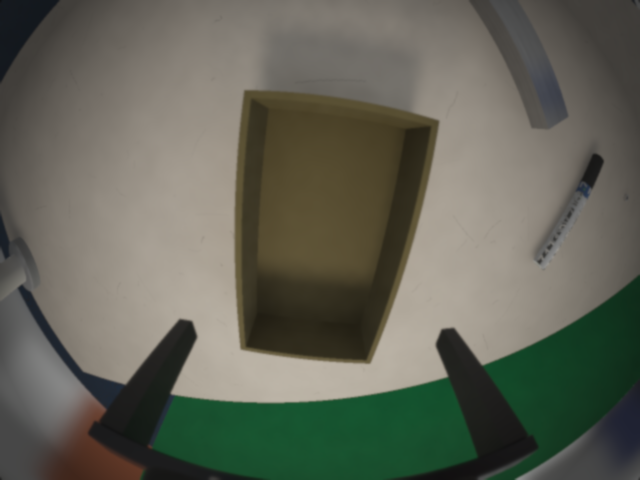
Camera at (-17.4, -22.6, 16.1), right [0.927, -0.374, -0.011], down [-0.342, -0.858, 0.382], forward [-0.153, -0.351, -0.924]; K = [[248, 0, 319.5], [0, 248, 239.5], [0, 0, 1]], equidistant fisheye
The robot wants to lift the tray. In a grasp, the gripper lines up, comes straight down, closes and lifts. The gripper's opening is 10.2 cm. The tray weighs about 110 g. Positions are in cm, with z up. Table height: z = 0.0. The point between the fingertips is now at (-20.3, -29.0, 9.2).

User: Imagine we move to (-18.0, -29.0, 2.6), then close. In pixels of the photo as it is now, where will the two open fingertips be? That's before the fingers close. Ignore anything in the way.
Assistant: (268, 246) and (430, 251)

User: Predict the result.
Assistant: It's held firmly, and lifts cleanly.

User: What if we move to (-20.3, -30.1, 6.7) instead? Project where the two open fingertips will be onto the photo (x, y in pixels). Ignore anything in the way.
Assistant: (226, 311) and (423, 316)

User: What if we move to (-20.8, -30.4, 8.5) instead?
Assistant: (209, 341) and (425, 348)

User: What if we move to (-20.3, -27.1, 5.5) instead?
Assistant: (204, 252) and (406, 259)

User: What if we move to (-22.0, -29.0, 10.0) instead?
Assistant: (162, 346) and (405, 364)

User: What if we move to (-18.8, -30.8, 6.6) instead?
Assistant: (256, 313) and (448, 314)

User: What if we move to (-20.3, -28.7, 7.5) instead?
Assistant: (205, 299) and (424, 306)

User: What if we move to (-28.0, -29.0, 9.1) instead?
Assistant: (113, 345) and (272, 381)

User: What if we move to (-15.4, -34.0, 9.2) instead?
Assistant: (343, 378) and (515, 355)
